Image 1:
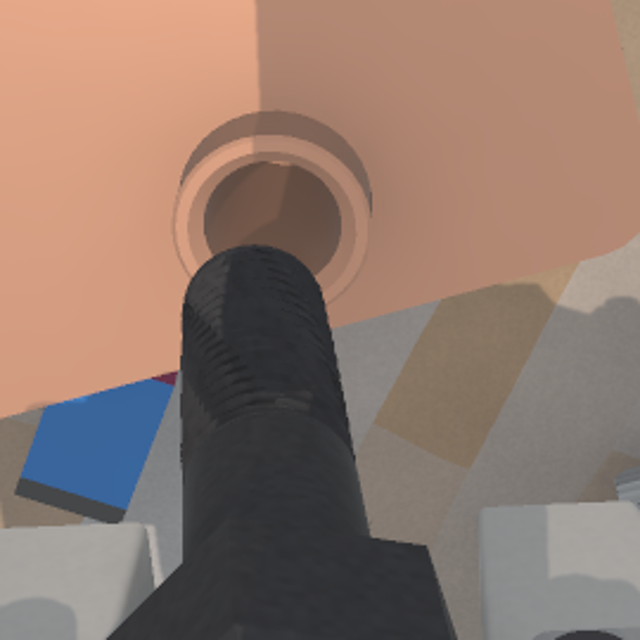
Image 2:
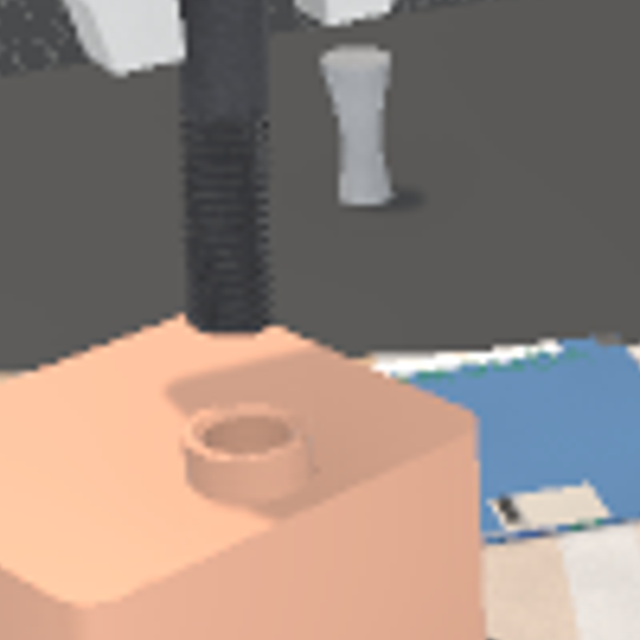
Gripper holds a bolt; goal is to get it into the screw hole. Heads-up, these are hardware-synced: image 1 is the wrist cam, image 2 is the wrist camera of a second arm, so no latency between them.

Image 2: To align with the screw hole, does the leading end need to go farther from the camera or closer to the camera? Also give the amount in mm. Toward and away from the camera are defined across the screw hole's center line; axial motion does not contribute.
farther, 0.5 mm
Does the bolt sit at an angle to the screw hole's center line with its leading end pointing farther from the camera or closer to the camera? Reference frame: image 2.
closer
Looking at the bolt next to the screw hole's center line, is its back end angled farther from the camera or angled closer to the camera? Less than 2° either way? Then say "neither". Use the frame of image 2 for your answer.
farther
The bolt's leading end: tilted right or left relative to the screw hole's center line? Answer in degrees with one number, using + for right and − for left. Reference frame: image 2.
-4.8
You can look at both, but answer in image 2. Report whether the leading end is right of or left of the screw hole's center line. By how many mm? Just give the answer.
left, 0.7 mm
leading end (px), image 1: [253, 308]
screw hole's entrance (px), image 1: [272, 231]
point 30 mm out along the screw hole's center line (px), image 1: [253, 380]
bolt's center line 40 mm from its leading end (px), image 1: [279, 569]
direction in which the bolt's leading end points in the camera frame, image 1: [-0.15, -0.37, 0.92]
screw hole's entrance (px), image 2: [246, 427]
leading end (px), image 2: [229, 322]
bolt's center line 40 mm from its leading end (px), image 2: [222, 28]
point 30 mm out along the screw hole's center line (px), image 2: [223, 228]
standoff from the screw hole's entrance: 16.5 mm
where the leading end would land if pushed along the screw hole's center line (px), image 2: [241, 429]
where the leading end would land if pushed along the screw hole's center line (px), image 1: [263, 233]
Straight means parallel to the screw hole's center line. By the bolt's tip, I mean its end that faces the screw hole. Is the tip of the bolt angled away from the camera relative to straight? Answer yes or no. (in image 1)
yes
